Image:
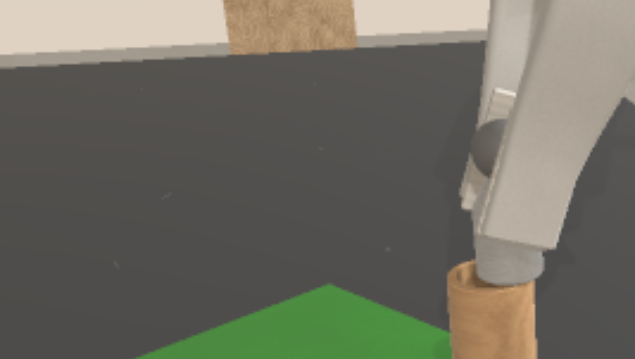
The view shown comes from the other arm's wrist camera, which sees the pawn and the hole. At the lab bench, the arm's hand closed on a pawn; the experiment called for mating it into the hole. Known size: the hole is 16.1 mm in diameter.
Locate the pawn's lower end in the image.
(510, 272)
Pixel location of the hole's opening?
(490, 274)
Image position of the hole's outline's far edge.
(489, 261)
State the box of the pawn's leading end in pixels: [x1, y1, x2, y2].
[479, 259, 541, 285]
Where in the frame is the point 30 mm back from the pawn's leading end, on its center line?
(502, 154)
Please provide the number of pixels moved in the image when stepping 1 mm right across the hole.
4.2
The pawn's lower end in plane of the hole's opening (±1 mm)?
yes
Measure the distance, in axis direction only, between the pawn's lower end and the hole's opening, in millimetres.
0.4 mm
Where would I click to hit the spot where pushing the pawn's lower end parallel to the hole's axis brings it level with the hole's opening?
(510, 273)
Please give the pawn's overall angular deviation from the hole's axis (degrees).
2 degrees
